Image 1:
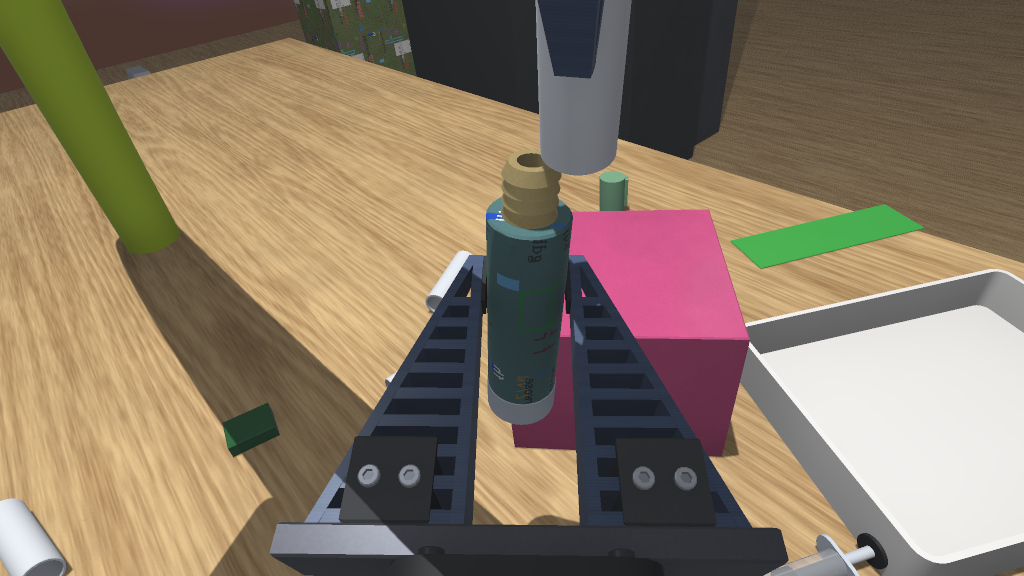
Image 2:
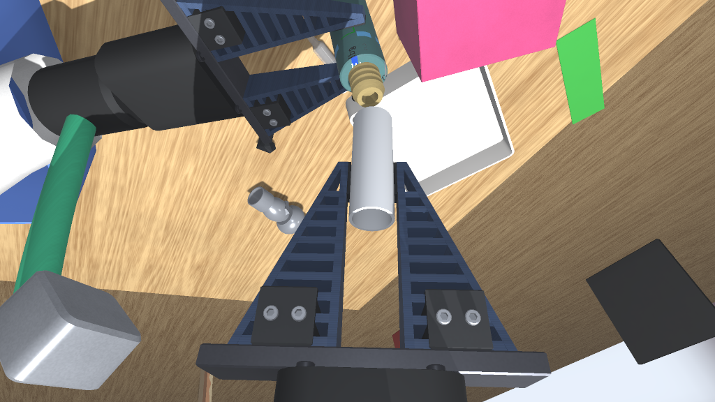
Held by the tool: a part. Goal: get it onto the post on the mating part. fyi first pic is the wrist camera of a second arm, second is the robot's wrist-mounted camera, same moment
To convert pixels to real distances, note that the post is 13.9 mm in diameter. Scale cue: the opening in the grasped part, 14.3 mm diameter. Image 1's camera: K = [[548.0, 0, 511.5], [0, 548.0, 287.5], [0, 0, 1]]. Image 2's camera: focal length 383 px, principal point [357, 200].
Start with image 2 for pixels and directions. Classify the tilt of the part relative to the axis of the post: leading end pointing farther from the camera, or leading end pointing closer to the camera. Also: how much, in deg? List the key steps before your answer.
If it were straight, the part would be seen about 47° from end-on
It's seen about 43° from end-on
Its tail end leans 47 - 43 = 4° closer to the camera, so its leading end points farther from the camera
Answer: Farther, 4°
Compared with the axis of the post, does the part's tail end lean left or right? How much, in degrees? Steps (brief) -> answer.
Leading end at [372, 120]
50 mm back along its center line: [371, 218]
If it were straight, that would be at [398, 219]
The difference has a component of 25.7 px left
At about 2.78 px/mm, that's 25.7 / 2.78 = 9.2 mm
Its tail end leans asin(9.2 / 50) = 11° that way, so its leading end points right
Answer: Left, 11°
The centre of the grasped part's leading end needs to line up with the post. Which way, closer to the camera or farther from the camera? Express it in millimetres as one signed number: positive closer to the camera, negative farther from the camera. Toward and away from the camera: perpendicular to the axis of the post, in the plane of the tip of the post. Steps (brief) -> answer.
Image 2: leading end at [372, 120], post at [370, 97]
Image 1: leading end at [578, 151], post at [531, 160]
Let g be the gap along the axis, d the offset away from image 2's camera, and s the offset to the right in image 2
s ≈ -1.3 mm
In image 2 it looks 9.5 mm out along the axis: 0.69 g + 0.73 d = 9.5
In image 1 it looks 10.0 mm across the axis (right is positive): 1.0 d + 0.01 s = 10.0
Solving: g = 3.2 mm, d = 10.0 mm
Answer: 10.0
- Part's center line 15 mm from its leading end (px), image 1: [580, 89]
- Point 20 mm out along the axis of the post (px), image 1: [536, 70]
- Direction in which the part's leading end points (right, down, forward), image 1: [0.07, 0.63, 0.77]
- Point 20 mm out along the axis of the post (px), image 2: [379, 133]
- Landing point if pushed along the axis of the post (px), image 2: [371, 115]
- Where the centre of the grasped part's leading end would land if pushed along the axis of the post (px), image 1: [576, 165]
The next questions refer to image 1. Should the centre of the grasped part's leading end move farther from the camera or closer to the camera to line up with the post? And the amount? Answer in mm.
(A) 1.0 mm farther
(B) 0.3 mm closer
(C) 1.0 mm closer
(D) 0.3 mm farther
A
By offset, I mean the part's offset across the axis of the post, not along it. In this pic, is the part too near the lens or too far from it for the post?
Too near
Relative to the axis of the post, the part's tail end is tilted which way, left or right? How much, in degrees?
Left, 4°
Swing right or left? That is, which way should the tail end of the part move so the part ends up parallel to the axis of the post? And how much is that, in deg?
Right, 4°
